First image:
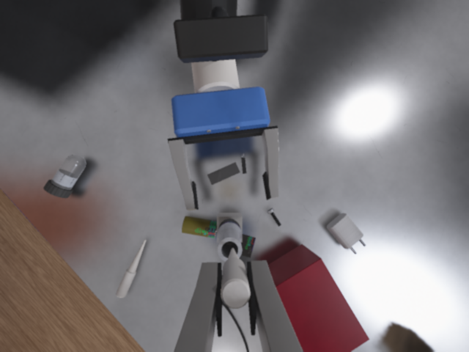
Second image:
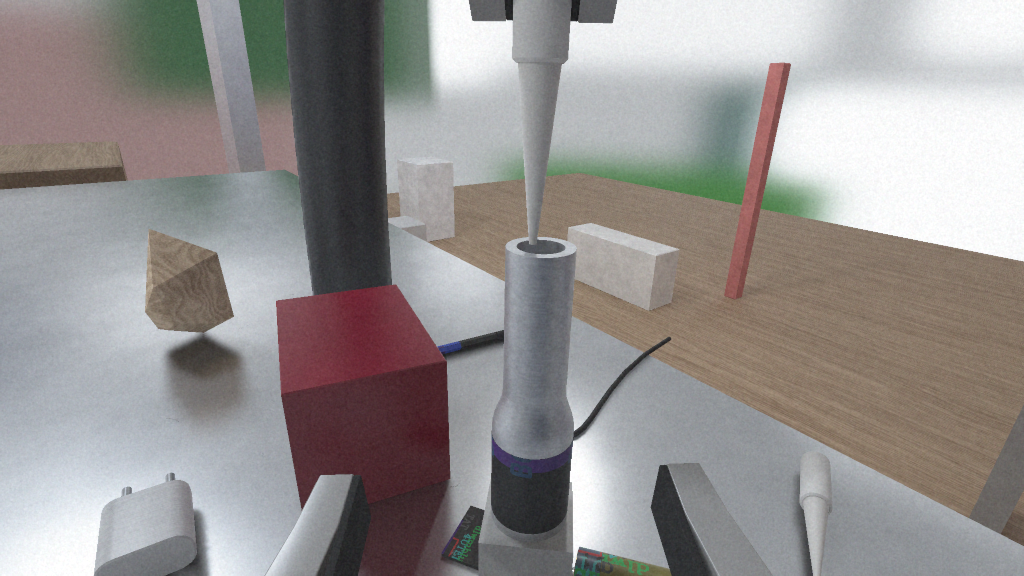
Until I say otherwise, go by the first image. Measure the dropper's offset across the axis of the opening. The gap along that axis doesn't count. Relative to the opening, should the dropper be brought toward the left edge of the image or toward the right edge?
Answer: It should be brought toward the left edge.
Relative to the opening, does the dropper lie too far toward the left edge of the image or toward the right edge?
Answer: It lies too far toward the right edge.
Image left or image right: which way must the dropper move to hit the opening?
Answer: Image left
